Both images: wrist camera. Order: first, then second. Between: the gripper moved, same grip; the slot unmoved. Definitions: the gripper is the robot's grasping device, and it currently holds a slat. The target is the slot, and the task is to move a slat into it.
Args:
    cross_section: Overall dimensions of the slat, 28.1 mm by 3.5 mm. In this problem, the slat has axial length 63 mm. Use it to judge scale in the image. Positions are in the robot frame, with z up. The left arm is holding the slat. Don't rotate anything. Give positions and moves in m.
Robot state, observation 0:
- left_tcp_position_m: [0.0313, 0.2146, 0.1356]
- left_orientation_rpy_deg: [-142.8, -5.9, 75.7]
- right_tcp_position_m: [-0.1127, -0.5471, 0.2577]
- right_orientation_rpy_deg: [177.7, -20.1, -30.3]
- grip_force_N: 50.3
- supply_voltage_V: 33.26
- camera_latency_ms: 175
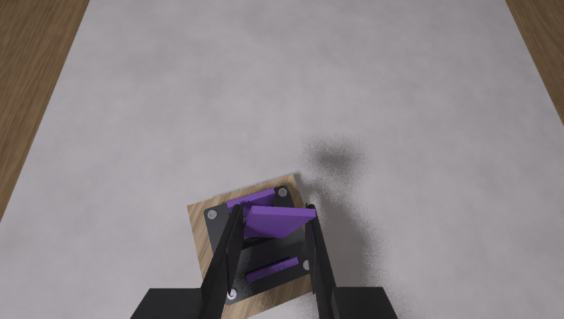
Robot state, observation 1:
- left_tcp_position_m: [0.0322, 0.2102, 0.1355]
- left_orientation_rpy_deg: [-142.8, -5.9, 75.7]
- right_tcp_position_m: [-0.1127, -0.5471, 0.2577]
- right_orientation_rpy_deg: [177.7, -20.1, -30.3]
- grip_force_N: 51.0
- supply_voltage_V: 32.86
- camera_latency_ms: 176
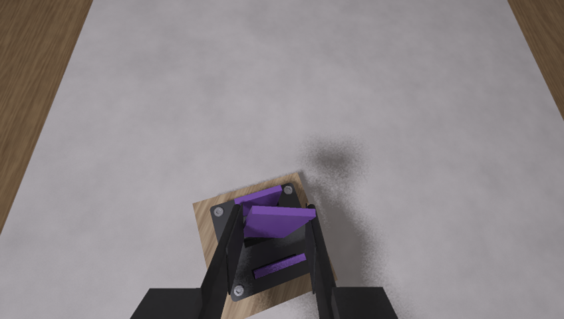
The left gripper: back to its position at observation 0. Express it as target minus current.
[-0.0009, 0.0044, 0.0001]
